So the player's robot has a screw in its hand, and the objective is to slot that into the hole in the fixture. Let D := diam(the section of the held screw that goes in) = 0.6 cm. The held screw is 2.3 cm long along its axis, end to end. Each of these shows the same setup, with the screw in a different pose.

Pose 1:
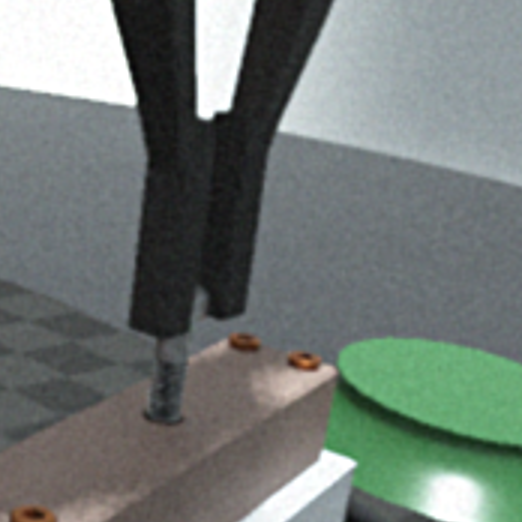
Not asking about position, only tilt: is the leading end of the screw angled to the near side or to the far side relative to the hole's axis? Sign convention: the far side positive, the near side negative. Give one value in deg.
0
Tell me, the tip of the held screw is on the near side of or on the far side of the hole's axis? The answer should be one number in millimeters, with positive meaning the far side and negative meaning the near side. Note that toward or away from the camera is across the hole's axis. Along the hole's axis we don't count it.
0.0
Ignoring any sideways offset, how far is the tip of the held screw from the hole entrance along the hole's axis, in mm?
0.1 mm

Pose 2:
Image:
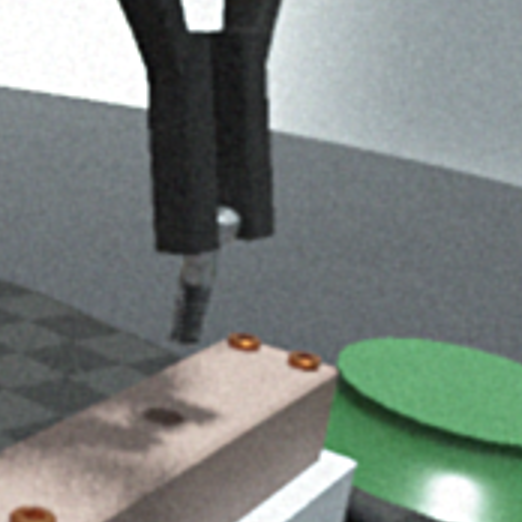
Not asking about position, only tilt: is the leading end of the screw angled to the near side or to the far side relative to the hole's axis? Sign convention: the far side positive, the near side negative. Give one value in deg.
0
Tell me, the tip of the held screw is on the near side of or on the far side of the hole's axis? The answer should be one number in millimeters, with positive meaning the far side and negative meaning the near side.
-1.3
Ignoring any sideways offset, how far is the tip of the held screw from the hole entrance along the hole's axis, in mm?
14.4 mm

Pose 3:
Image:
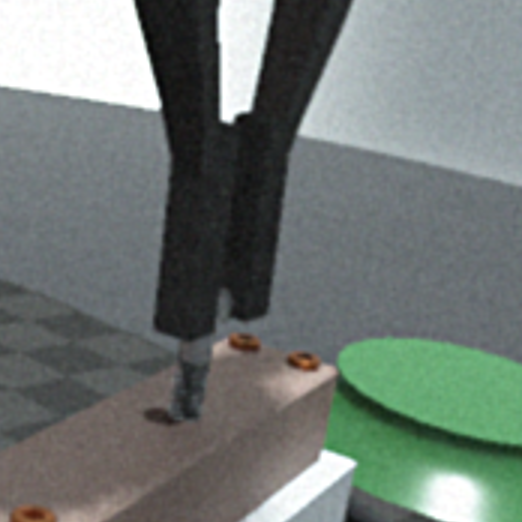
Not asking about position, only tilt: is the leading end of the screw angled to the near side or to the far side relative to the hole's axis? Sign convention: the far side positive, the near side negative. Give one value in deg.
1
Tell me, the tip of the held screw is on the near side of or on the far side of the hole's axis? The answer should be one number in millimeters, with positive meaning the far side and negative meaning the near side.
1.3
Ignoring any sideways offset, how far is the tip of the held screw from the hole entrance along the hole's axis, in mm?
0.2 mm

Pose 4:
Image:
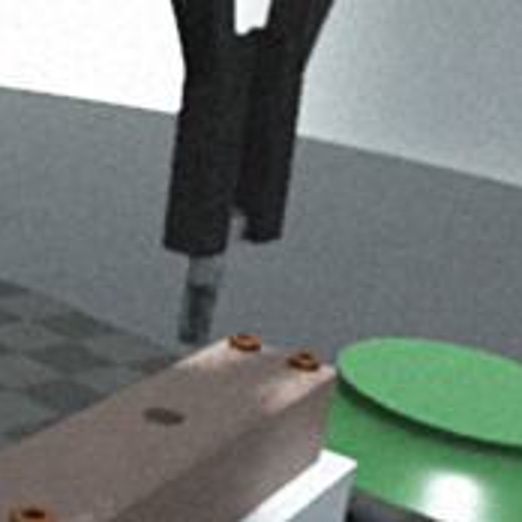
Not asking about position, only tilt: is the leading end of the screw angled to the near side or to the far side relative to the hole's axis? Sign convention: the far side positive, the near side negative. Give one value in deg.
2
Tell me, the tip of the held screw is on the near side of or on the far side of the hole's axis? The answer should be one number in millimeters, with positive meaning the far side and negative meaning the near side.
-2.3
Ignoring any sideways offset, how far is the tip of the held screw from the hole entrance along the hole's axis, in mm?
15.1 mm

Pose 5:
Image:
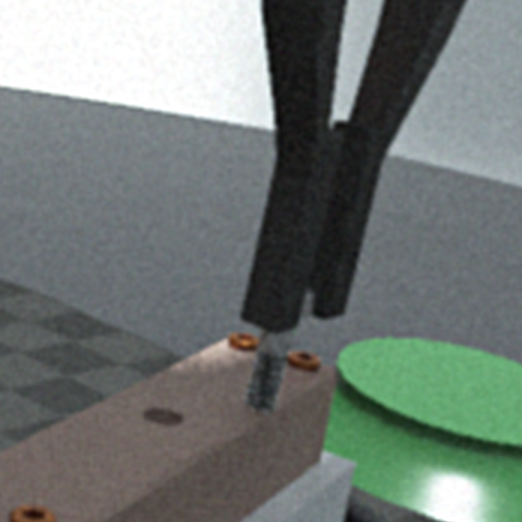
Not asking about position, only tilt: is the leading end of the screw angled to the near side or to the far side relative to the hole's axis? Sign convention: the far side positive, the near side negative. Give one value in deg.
0
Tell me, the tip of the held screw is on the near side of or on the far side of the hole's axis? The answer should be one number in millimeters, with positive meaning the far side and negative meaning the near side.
11.9
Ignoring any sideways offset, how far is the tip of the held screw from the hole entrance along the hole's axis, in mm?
0.4 mm

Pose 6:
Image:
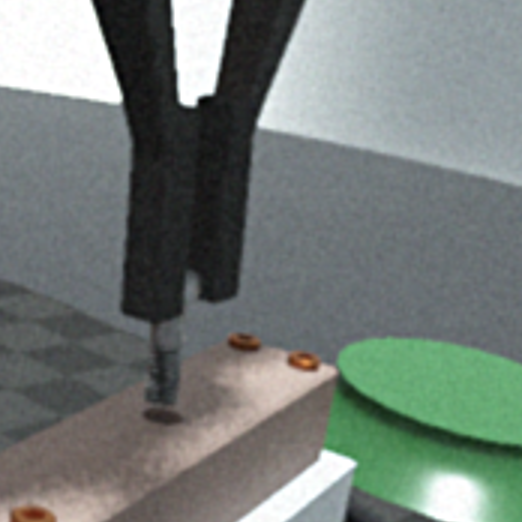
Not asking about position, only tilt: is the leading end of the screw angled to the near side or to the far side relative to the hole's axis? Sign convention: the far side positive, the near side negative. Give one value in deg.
0
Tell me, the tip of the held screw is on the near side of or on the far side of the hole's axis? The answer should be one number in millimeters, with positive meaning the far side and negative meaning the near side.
1.6
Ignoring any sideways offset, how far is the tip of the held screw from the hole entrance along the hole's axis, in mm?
2.1 mm

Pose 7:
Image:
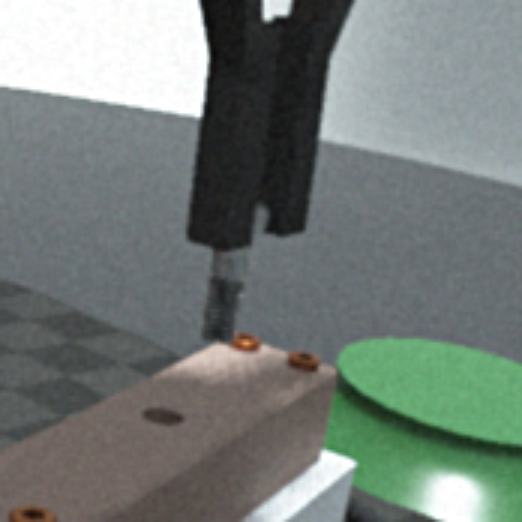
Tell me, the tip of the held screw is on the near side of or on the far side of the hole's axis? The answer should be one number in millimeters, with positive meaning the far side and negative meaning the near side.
-6.8
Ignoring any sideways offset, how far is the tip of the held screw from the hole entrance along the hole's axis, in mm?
17.6 mm

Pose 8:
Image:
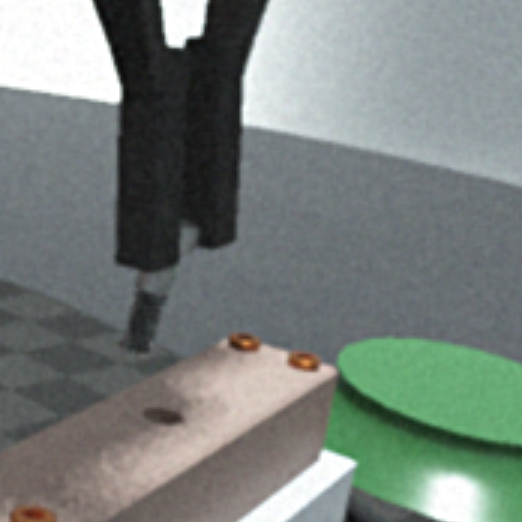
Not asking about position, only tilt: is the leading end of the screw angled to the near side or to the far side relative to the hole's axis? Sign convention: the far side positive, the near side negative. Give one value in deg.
-4
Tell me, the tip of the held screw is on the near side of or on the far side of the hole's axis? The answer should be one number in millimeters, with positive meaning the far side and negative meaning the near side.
-3.0
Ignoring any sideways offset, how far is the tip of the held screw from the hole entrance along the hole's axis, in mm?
12.3 mm
